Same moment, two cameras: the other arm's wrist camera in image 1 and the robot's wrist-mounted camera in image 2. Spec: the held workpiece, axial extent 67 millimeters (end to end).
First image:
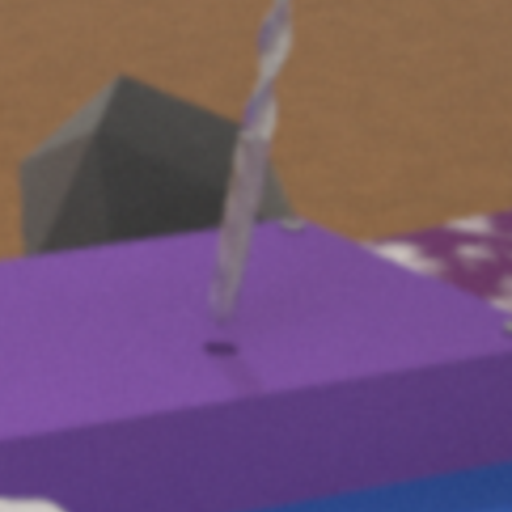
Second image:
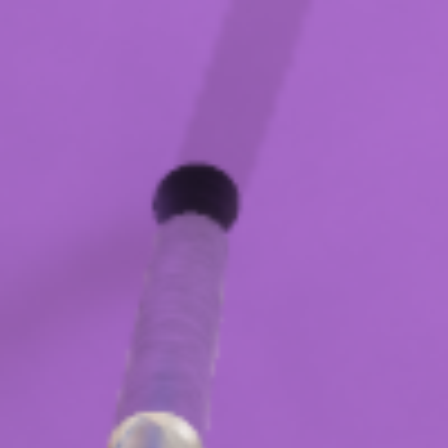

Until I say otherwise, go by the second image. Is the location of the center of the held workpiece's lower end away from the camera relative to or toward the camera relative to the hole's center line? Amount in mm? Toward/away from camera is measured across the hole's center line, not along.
1.1 mm away
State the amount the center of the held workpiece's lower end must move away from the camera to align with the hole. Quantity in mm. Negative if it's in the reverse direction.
-1.1
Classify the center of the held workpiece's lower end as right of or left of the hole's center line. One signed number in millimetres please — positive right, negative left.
-0.5
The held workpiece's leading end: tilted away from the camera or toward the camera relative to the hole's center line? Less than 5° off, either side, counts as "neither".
neither
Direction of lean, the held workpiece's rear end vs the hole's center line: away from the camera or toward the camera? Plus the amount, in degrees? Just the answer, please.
3° toward
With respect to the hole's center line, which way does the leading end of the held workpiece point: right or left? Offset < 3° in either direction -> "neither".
right
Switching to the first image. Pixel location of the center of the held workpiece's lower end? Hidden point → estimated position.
(220, 319)
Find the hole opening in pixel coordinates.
(220, 348)
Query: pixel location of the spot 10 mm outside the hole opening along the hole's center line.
(225, 287)
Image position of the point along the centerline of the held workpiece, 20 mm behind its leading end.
(244, 196)
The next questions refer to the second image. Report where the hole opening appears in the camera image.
(196, 203)
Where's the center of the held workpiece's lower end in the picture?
(191, 247)
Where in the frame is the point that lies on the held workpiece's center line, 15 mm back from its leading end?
(175, 341)
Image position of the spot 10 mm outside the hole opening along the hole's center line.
(201, 267)
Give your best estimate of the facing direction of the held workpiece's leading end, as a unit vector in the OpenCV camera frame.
[0.00, -0.22, 0.98]
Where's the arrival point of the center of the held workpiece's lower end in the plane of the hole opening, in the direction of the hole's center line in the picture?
(189, 220)
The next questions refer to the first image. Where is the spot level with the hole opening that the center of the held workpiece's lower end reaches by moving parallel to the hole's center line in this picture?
(218, 345)
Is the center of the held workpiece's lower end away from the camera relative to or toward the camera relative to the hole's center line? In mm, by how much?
1.1 mm away
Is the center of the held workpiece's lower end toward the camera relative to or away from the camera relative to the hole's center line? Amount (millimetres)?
1.1 mm away
